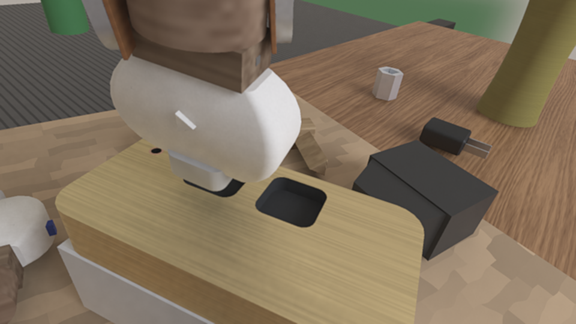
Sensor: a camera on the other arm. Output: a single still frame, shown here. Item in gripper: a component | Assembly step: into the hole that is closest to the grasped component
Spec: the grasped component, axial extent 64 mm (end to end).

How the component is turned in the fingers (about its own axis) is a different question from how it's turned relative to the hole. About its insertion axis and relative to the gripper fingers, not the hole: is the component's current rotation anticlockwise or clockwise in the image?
clockwise
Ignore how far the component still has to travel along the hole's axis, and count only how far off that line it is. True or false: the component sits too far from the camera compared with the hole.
False
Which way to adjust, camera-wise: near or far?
Far.
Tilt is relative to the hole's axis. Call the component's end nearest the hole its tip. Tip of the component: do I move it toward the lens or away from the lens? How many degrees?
Toward the lens, 9°
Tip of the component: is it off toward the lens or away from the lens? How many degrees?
Away from the lens, 9°
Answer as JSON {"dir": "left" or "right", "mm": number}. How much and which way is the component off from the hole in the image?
{"dir": "left", "mm": 3.4}
